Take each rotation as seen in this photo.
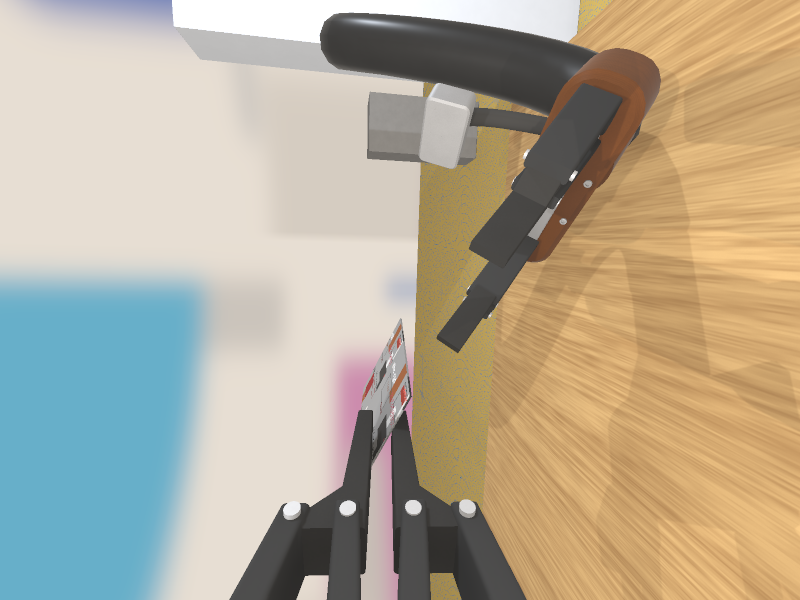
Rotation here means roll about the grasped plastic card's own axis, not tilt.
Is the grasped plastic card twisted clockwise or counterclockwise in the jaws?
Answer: clockwise
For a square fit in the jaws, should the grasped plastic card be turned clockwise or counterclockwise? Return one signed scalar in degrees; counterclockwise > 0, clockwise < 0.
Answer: 25
